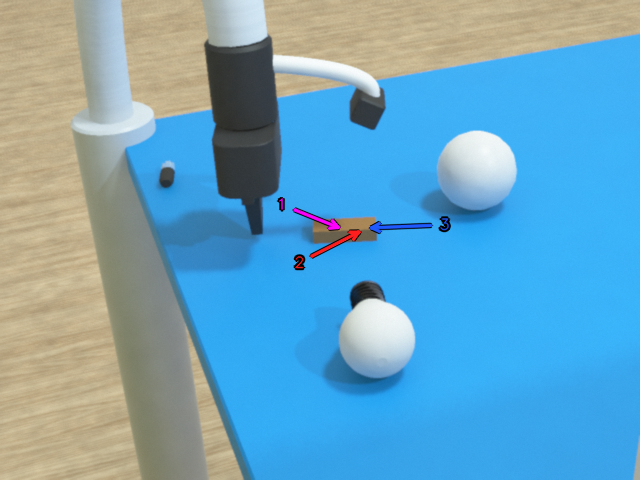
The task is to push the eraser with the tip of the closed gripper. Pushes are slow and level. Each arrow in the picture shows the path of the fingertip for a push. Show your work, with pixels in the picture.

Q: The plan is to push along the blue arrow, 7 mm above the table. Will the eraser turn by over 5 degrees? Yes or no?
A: Center of mass: (344, 230)
Path: (430, 225) to (371, 227)
The line of the push goes through the center of mass.
That leaves almost no lever to turn it.
Answer: No
